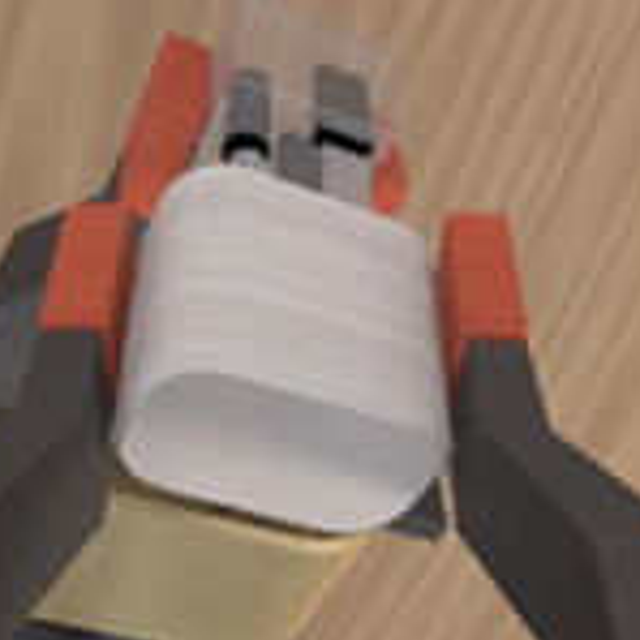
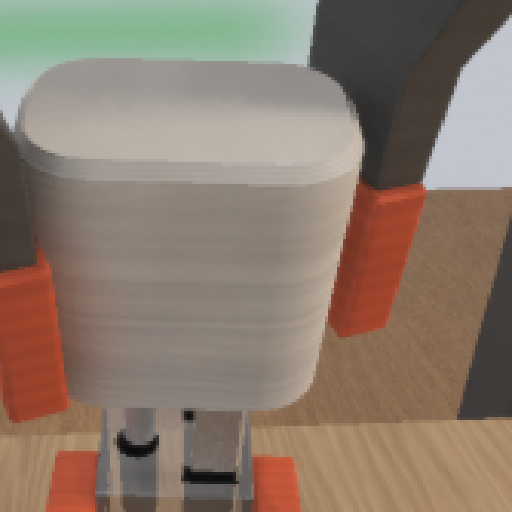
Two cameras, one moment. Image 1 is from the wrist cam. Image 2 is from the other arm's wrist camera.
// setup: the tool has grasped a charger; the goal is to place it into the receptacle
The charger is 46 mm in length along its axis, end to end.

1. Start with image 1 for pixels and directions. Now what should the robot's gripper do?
It's lined up and straight, so guide it straight in.
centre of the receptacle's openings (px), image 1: (286, 167)
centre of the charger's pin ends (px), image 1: (288, 176)
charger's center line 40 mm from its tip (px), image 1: (282, 410)
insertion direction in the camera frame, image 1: [0.01, -0.73, 0.68]
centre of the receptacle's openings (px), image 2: (176, 442)
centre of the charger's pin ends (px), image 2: (178, 436)
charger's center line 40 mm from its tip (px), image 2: (186, 171)
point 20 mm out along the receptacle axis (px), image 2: (179, 335)
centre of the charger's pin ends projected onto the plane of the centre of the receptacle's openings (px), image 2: (178, 443)
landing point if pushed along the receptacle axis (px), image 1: (288, 169)
